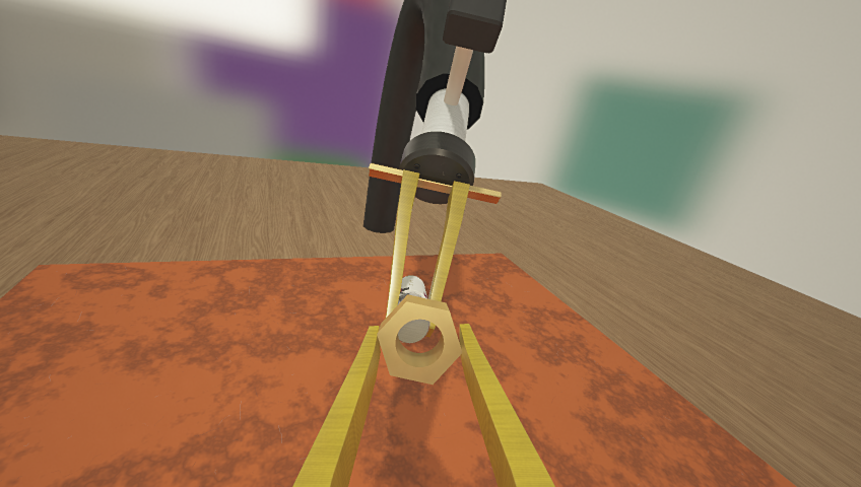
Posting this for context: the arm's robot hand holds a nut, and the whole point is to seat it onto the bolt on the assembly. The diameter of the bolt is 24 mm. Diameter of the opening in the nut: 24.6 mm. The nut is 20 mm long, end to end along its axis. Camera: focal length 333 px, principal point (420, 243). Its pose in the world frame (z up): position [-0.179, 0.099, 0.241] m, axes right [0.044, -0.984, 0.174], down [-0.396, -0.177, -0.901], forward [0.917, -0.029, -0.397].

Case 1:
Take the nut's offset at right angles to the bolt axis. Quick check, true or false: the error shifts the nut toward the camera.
False
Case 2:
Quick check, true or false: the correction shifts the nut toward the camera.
True
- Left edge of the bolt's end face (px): (391, 325)
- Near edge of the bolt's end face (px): (409, 305)
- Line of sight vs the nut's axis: 16.4°
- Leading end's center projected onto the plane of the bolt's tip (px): (419, 328)
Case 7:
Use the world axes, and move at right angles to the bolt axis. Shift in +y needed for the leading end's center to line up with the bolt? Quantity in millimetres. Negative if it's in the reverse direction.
6
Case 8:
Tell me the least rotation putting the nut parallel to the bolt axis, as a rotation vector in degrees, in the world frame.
[0, 0, 1]
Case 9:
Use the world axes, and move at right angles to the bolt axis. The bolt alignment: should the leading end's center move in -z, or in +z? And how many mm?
+z, 2 mm
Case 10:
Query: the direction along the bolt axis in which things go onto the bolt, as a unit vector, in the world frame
[0.93, 0.00, -0.38]
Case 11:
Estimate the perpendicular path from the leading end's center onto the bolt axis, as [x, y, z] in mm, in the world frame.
[0.6, 5.7, 1.6]
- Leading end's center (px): (419, 331)
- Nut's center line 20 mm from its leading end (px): (419, 343)
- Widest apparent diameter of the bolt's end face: 37 px
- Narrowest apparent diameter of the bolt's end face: 37 px
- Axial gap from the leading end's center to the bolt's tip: 5 mm
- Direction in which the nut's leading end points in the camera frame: [-0.01, -0.03, 1.00]
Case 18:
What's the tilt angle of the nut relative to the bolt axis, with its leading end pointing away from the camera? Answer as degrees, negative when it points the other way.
0.1
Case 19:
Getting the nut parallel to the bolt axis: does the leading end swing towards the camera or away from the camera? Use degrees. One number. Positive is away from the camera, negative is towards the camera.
-0.1
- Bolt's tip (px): (410, 324)
